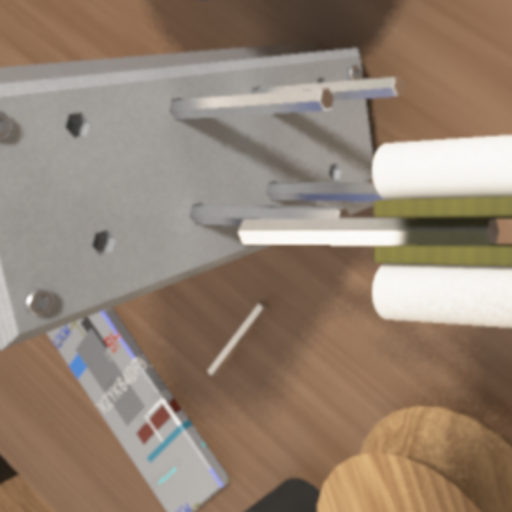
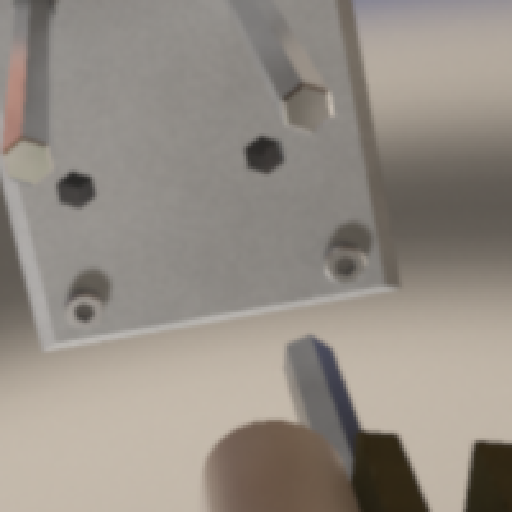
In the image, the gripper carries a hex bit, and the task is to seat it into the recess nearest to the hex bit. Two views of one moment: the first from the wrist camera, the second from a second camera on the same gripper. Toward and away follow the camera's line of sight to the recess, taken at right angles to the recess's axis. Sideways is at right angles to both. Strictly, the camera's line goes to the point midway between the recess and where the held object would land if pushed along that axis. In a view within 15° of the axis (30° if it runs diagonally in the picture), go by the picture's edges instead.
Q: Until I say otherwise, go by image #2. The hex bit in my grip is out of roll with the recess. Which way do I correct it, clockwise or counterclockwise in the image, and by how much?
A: Counterclockwise, by 15°.

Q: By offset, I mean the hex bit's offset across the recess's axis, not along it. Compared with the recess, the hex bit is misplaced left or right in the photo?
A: Left

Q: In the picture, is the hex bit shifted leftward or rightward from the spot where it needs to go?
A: It's shifted leftward.
